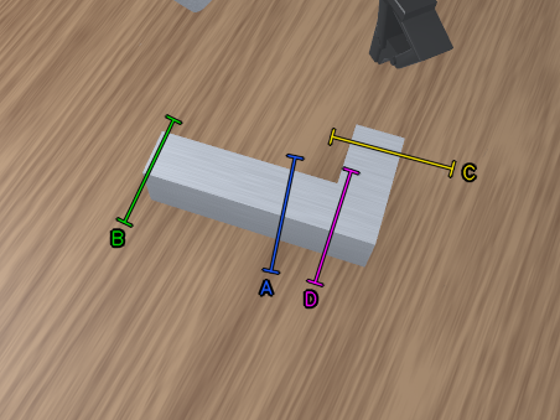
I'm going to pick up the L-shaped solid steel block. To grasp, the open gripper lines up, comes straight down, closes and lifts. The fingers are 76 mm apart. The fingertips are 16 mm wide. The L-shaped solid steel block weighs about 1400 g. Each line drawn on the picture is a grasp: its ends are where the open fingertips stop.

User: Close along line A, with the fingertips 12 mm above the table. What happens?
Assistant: It's held firmly, and lifts cleanly.
